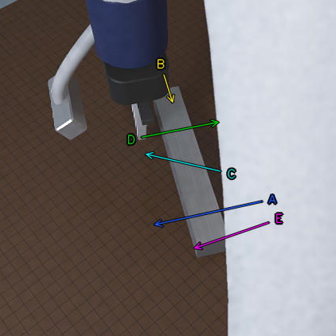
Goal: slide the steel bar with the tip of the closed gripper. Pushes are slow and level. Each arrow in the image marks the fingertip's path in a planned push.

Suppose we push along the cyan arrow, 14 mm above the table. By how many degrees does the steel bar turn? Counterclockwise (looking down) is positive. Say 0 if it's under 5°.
0
